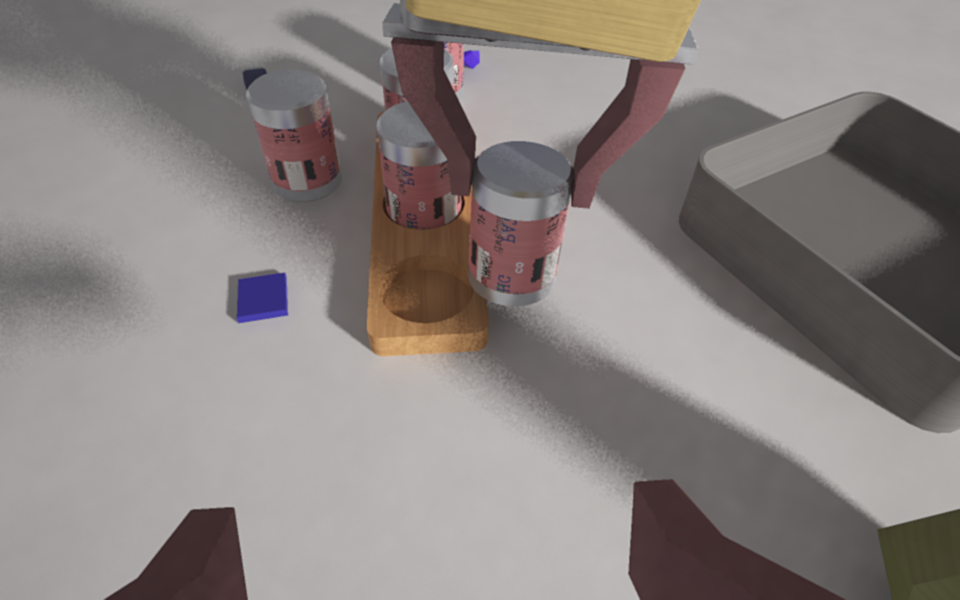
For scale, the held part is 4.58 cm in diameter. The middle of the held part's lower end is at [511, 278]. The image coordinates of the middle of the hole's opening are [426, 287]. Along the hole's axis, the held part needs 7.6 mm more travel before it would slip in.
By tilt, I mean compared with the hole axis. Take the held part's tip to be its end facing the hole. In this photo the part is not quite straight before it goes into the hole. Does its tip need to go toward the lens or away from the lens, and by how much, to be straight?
Away from the lens, 3.5°
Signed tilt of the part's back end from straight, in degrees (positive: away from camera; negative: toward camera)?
+3.5°
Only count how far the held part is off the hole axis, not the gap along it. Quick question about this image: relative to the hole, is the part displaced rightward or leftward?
It's displaced rightward.
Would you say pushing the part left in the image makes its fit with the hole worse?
No
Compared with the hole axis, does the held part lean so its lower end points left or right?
left
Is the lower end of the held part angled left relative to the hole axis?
yes
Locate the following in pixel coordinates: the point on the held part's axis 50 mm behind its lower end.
[520, 199]
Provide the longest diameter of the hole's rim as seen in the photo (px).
94 px
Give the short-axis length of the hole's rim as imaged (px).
68 px
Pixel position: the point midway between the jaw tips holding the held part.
[521, 187]
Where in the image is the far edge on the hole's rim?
[429, 254]
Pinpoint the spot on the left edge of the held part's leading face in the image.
[471, 277]
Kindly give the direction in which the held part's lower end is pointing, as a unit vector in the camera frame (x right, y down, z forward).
[-0.05, 0.71, 0.70]
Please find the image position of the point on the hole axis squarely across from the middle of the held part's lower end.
[426, 277]
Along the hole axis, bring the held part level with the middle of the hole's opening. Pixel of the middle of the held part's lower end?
[510, 288]
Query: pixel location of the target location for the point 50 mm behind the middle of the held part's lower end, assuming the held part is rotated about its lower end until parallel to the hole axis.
[517, 203]
